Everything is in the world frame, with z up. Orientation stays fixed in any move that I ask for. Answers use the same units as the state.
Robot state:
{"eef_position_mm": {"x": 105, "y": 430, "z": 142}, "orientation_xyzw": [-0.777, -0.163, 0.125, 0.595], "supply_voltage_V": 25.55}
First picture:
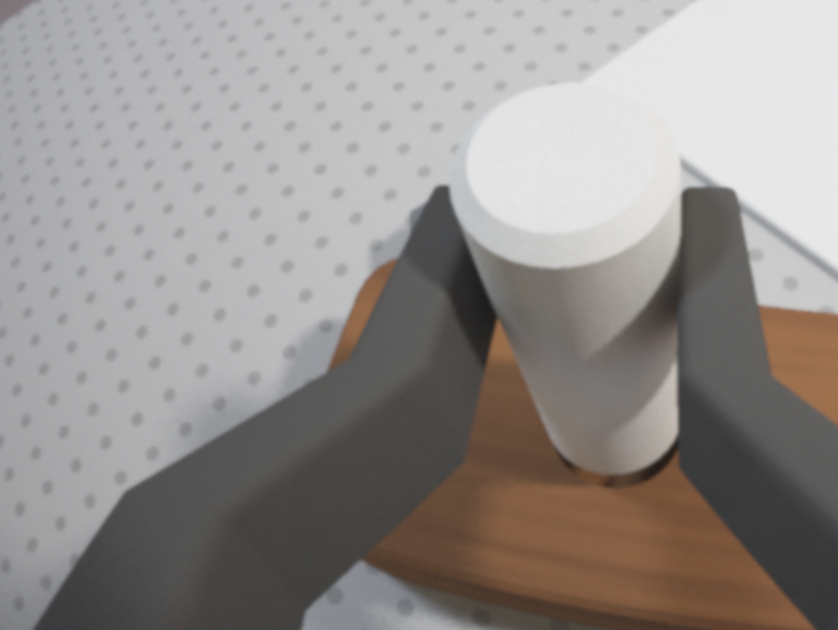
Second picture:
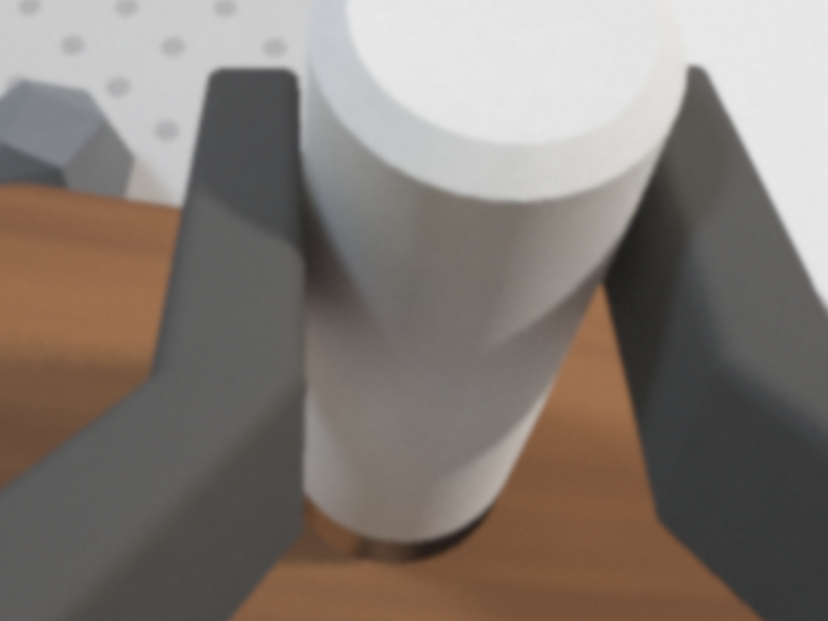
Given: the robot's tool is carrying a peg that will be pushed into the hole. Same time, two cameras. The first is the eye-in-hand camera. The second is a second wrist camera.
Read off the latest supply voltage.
25.55 V
